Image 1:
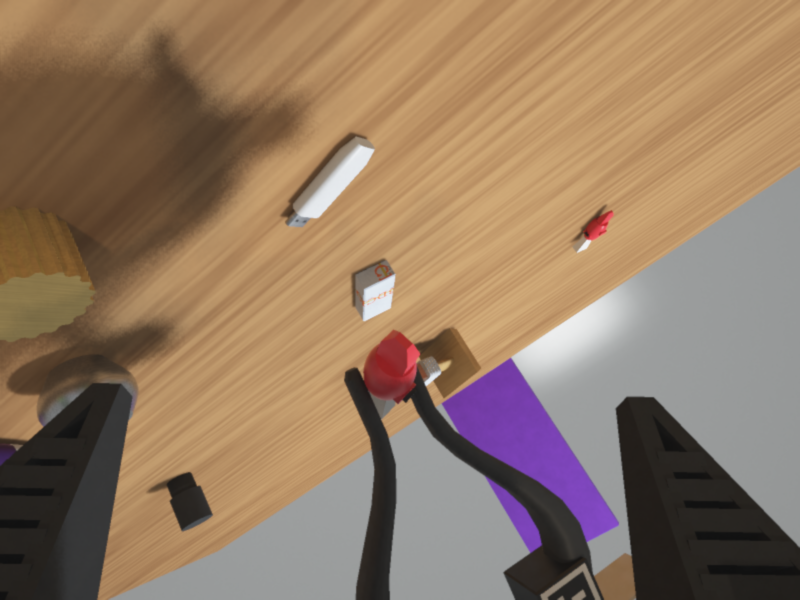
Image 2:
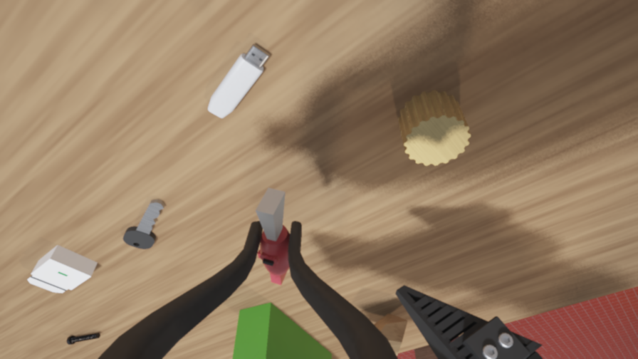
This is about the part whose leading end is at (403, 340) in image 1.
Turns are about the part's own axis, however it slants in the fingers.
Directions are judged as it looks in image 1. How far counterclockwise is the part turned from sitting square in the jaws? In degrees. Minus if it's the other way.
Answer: +18
